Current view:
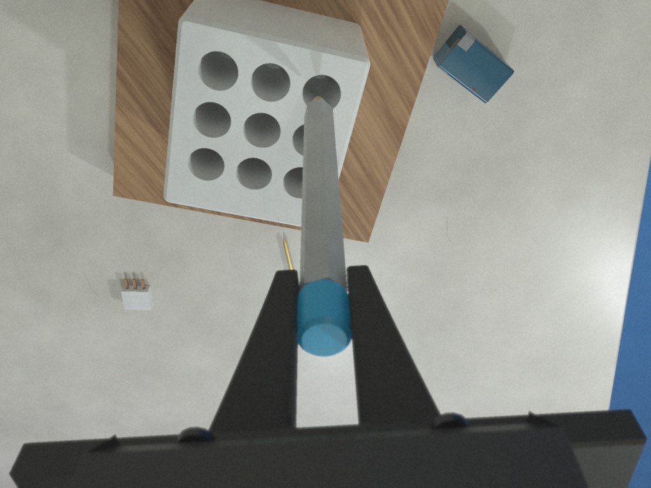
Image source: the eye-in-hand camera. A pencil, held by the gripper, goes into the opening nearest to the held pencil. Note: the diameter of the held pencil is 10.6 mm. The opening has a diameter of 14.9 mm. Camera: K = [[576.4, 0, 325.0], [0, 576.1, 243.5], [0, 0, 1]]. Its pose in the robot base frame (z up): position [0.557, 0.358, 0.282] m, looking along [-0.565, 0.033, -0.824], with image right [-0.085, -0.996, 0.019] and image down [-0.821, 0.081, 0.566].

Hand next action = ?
It's lined up and straight, so push it straight in.

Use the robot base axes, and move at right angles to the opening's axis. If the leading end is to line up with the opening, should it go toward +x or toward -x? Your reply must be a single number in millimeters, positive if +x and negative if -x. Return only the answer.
-1

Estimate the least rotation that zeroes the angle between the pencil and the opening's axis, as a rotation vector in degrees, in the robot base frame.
[0, 0, 0]

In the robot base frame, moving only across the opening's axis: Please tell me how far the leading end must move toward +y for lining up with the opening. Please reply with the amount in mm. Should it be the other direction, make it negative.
-1

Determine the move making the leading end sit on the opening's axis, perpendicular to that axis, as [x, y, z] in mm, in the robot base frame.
[-0.8, -1.3, 0.0]
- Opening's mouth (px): (321, 94)
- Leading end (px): (318, 96)
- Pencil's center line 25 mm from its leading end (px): (318, 122)
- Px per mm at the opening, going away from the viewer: 2.5
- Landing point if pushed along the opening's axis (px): (318, 92)
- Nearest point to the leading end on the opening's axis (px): (321, 98)
